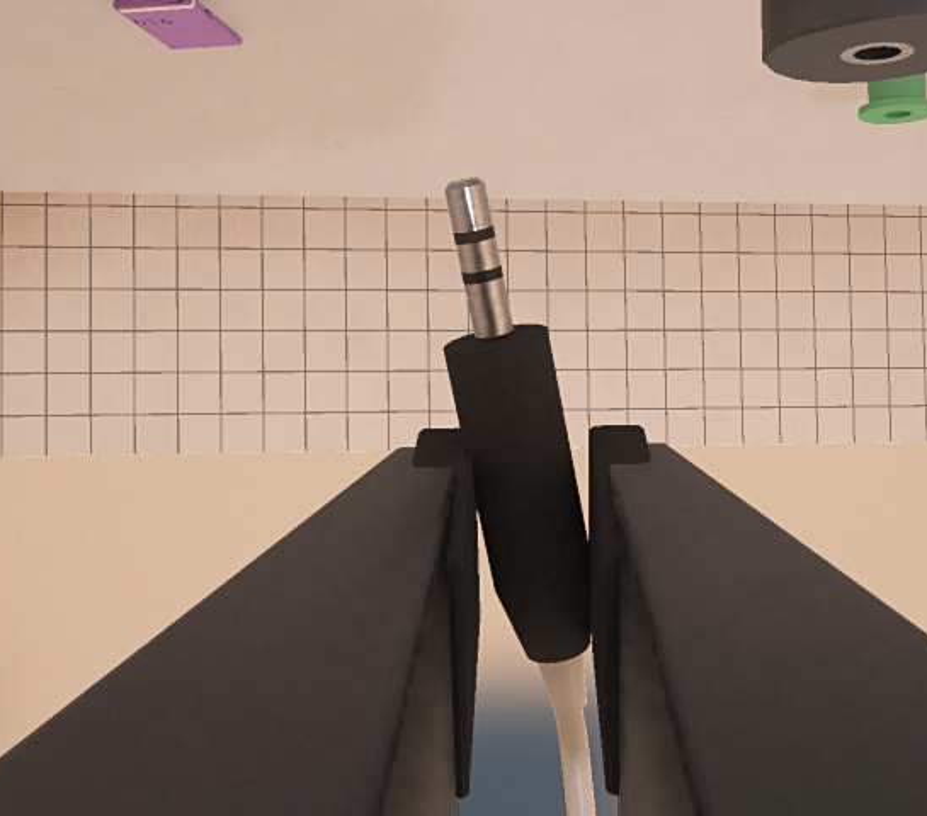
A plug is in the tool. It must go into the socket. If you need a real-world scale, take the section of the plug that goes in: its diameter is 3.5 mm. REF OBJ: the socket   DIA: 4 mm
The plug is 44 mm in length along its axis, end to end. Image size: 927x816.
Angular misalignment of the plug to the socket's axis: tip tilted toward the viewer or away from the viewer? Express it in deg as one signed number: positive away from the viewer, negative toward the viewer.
-19
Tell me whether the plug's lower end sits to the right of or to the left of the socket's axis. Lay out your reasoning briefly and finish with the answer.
Tip at x=463, y=179, socket at x=877, y=52
Gap along the axis ≈ 10.1 mm
Pushed straight in, it lands at x=461, y=62
Its miss has a component of 415.9 px to the left
Scale that way ≈ 11.81 px/mm
Offset = 415.9 / 11.81 = 35.2 mm
Answer: Left
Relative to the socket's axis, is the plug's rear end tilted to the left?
No
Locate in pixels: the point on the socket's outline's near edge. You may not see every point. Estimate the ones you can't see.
x=880, y=45
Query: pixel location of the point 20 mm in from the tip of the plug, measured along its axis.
x=508, y=403
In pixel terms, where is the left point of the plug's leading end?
x=449, y=182
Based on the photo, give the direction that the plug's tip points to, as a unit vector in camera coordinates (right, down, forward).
[-0.18, -0.95, -0.26]
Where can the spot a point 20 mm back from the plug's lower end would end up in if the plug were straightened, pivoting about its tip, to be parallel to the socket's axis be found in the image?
x=466, y=415
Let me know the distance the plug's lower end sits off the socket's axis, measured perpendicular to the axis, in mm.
35.3
